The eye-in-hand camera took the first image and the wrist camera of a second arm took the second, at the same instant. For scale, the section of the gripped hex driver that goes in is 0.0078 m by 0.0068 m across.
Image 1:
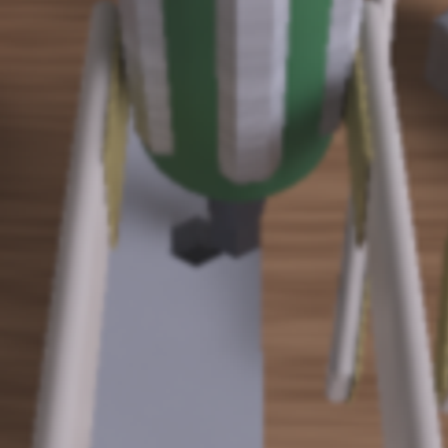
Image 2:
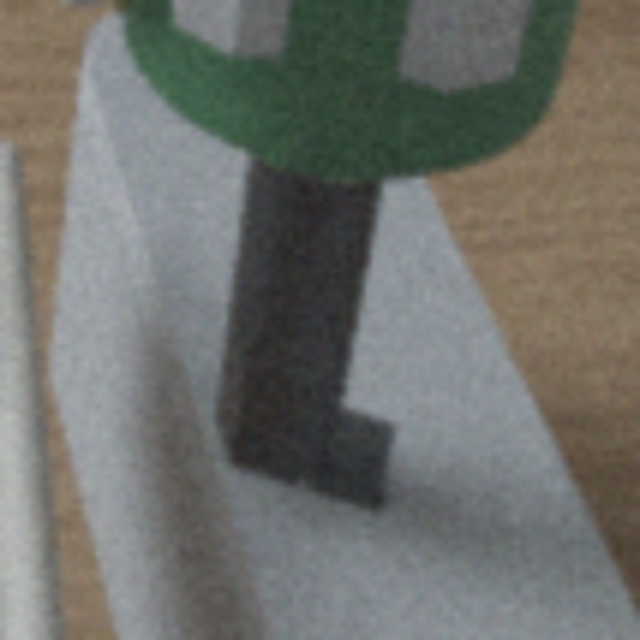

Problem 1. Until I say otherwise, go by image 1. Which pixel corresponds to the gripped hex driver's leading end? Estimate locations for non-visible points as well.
x=236, y=236

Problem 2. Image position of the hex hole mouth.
x=196, y=241

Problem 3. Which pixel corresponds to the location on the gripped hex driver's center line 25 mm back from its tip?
x=236, y=150

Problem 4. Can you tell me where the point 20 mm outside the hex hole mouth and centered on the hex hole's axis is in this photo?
x=189, y=170

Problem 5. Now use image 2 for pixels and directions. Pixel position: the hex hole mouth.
x=354, y=456

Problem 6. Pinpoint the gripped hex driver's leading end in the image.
x=272, y=441

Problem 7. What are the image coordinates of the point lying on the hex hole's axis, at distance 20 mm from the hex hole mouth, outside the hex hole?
x=407, y=244

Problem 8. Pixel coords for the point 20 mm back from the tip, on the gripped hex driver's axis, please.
x=308, y=215

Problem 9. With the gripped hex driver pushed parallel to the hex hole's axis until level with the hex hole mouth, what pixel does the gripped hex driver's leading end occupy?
x=268, y=462

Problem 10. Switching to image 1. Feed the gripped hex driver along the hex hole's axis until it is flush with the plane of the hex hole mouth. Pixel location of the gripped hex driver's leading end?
x=236, y=243

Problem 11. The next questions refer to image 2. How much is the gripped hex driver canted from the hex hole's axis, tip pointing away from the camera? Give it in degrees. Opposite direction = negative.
-2

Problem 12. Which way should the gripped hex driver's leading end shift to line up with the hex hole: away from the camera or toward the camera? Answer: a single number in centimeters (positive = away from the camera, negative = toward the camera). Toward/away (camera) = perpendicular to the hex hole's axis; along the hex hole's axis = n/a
+0.2

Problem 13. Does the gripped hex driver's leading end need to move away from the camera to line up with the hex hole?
yes

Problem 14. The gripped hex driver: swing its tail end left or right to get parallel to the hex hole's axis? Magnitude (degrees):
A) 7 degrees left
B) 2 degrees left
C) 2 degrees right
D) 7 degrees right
C

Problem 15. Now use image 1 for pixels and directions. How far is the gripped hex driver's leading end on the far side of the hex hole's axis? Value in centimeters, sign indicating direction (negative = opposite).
-0.1

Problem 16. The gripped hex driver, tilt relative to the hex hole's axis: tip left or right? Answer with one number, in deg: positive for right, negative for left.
-1
